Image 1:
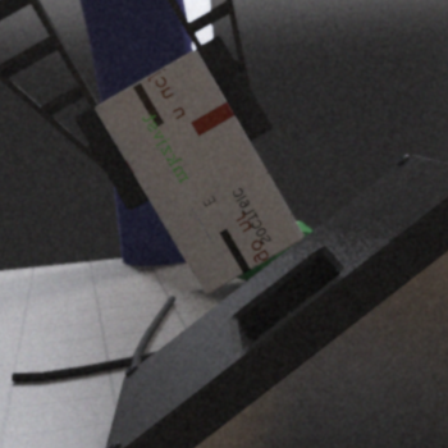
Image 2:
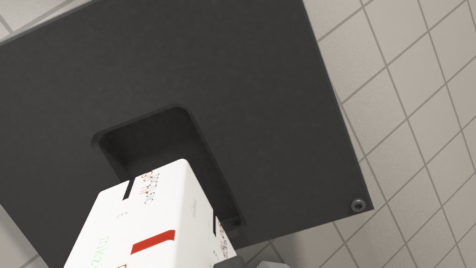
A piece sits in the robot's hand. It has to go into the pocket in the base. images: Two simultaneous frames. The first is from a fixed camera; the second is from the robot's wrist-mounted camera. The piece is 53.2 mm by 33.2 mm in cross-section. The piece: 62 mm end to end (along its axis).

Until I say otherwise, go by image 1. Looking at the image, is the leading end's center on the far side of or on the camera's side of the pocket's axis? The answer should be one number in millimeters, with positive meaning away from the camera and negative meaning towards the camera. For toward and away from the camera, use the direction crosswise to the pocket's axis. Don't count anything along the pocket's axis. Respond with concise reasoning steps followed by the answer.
Image 1: leading end at (252, 255), pocket at (282, 295)
Image 2: leading end at (175, 234), pocket at (171, 186)
Let g be the gap along the axis, d the offset away from image 1's camera, and s the offset to the right in image 1
s ≈ 0.2 mm
In image 1 it looks 15.9 mm out along the axis: 0.98 g + 0.18 d = 15.9
In image 2 it looks 7.4 mm across the axis (right is positive): -0.72 d + 0.69 s = 7.4
Solving: g = 18.1 mm, d = -10.1 mm
Answer: -10.1
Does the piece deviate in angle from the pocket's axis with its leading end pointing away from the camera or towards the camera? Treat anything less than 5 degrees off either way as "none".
none
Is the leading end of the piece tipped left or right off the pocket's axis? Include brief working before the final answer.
Leading end at (252, 255)
50 mm back along its center line: (169, 115)
If it were straight, that would be at (151, 127)
The difference has a component of 21.4 px right
At about 3.28 px/mm, that's 21.4 / 3.28 = 6.5 mm
Its back end leans asin(6.5 / 50) = 7° that way, so its leading end points left
Answer: Left
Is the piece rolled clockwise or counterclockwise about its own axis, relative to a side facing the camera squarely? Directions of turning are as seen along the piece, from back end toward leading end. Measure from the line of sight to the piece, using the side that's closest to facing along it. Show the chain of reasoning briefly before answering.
Across its leading end, its midline runs from (207, 281) to (296, 229)
Square to the camera, that would run from (207, 281) to (296, 228)
So it's rolled about 2° clockwise
Answer: Clockwise
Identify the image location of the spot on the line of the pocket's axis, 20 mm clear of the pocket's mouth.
(244, 247)
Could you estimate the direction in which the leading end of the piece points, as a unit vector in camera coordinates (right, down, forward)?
[0.49, 0.86, 0.14]
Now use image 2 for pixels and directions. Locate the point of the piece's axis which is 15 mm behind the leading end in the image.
(171, 262)
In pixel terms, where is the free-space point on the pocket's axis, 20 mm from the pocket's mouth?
(159, 217)
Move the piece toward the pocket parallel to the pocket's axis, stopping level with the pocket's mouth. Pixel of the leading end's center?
(184, 206)
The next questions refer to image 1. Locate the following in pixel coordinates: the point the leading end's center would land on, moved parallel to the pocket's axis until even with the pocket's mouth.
(286, 299)
